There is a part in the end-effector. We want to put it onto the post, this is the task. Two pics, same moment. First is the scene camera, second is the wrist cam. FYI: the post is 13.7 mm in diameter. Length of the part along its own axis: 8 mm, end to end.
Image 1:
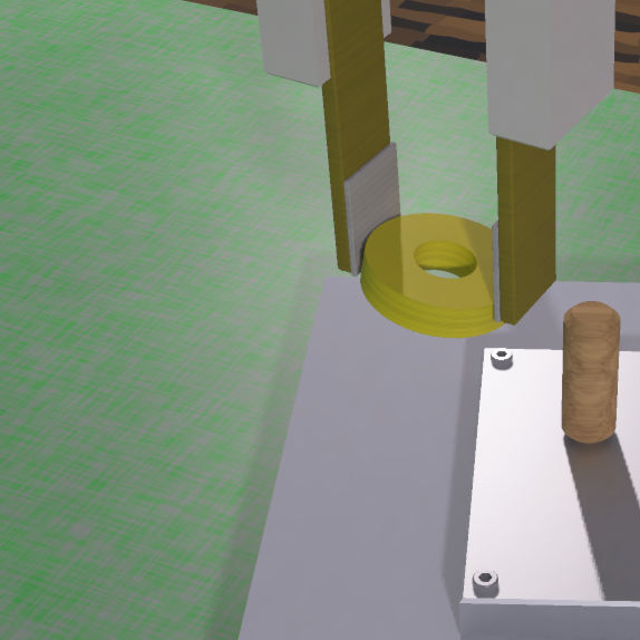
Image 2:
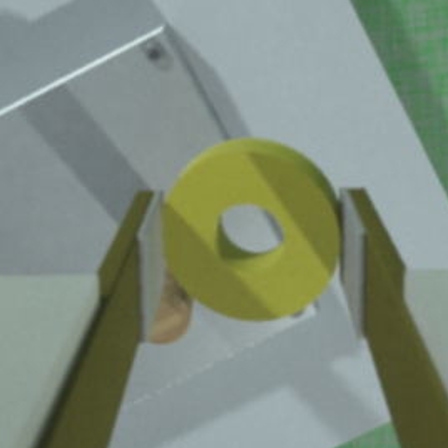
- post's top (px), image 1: (592, 312)
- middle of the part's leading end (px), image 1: (439, 288)
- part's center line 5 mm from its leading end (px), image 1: (443, 270)
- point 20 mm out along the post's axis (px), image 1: (594, 241)
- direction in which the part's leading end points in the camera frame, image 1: [-0.20, 0.82, 0.54]
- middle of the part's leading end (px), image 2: (255, 220)
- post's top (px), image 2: (161, 322)
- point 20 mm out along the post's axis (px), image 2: (149, 372)
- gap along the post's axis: 18.4 mm
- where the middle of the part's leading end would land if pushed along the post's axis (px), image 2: (254, 189)
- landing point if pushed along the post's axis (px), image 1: (441, 355)

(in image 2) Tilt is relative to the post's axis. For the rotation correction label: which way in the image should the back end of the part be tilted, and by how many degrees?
Right, 10°

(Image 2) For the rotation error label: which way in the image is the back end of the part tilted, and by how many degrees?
Left, 10°

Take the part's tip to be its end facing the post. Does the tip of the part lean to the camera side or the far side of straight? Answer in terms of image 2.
It leans to the camera side, by 5°.

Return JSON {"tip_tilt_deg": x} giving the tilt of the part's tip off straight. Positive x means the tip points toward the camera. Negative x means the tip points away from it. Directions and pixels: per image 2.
{"tip_tilt_deg": 5}

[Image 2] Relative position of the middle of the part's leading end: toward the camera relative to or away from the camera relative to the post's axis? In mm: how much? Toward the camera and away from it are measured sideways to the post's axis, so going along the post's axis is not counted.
35.2 mm toward

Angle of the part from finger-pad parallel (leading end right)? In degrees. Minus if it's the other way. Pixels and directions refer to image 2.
10

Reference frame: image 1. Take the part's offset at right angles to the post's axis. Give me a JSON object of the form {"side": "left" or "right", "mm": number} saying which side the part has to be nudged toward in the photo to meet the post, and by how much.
{"side": "right", "mm": 35.2}

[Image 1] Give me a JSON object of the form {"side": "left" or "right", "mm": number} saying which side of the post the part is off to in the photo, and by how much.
{"side": "left", "mm": 35.2}
